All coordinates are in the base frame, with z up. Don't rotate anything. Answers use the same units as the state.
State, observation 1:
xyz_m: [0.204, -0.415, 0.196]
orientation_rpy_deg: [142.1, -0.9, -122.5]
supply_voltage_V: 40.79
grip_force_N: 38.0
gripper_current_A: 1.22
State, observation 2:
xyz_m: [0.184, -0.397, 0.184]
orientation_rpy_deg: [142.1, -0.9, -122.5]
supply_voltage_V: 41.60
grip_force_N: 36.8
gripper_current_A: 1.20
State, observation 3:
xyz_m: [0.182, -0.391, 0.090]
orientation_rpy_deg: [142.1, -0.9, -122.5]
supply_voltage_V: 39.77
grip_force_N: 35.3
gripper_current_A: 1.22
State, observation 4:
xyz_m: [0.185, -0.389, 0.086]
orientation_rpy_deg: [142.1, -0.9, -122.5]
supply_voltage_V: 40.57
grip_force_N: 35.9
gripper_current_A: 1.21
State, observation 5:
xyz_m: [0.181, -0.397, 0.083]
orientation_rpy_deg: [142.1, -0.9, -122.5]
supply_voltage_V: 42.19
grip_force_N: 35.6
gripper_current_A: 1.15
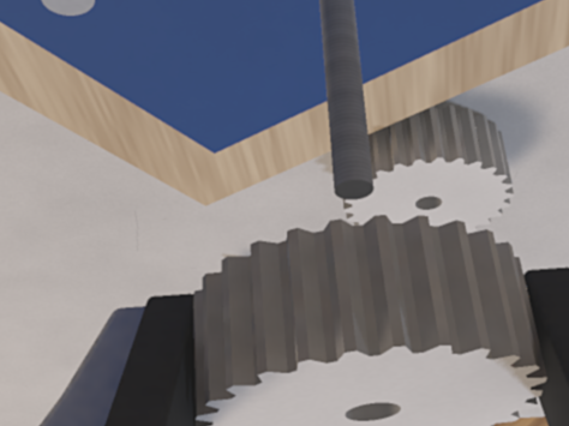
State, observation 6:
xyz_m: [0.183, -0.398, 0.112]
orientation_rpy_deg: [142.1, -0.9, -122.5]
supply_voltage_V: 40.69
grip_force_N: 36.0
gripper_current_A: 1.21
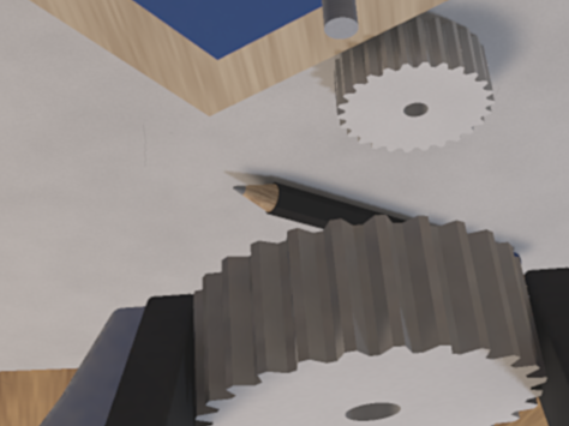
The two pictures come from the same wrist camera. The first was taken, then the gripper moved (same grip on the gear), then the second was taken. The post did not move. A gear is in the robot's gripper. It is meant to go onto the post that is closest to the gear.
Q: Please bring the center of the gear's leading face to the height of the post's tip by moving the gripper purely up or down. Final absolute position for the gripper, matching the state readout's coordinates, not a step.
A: [0.183, -0.398, 0.072]
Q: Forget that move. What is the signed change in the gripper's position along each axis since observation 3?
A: [0.001, -0.007, 0.022]
